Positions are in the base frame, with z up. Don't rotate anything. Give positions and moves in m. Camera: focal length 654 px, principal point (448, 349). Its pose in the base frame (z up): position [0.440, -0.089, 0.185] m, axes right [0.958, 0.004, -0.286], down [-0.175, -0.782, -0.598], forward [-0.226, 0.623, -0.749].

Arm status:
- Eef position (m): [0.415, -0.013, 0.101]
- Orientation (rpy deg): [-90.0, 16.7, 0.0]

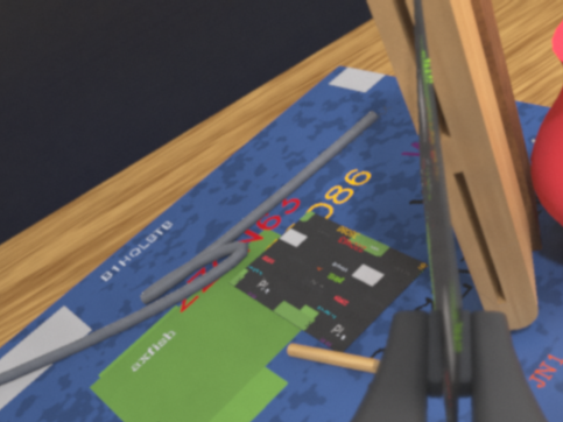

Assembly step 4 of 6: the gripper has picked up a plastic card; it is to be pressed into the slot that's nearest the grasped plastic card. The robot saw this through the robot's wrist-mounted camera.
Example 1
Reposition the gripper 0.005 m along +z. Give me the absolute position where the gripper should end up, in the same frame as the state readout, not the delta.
[0.415, -0.013, 0.106]
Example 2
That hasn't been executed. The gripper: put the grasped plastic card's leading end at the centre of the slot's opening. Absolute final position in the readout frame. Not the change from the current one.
[0.415, -0.004, 0.107]
